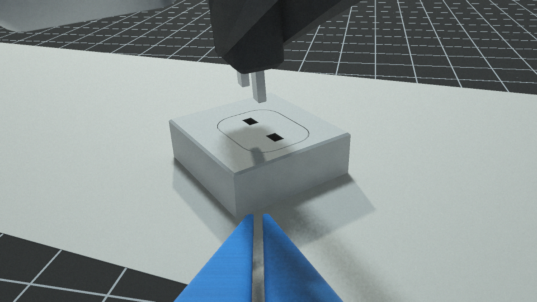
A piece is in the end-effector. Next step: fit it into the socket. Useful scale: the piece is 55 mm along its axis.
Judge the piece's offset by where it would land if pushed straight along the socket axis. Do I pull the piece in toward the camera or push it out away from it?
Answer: Push it out away from the camera, 2.2 mm.
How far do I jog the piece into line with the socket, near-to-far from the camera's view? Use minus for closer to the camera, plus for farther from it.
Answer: +2.2 mm
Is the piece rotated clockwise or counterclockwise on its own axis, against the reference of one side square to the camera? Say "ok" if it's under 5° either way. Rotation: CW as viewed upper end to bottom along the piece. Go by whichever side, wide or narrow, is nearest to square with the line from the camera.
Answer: counterclockwise
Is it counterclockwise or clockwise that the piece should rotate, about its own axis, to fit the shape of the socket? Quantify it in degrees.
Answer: 12° counterclockwise
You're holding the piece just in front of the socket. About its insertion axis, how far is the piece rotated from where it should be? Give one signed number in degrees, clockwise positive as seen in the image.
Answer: +12°
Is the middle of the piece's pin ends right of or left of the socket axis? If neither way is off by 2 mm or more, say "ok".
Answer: left
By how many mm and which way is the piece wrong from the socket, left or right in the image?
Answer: 4.3 mm left
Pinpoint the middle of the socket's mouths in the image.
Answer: (262,129)
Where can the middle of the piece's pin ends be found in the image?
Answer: (251,92)
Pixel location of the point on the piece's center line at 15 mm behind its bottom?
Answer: (248,61)
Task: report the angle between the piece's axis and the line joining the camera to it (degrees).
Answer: 69
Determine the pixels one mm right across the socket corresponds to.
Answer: 2.0
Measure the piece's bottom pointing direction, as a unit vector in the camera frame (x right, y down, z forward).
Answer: [0.07, 0.87, 0.48]
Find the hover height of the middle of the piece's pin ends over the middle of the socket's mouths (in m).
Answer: 0.0200
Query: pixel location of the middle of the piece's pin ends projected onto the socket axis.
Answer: (260,90)
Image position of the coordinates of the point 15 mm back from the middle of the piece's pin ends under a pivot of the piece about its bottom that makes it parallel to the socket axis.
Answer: (250,60)
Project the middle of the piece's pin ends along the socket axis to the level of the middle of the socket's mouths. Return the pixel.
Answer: (253,131)
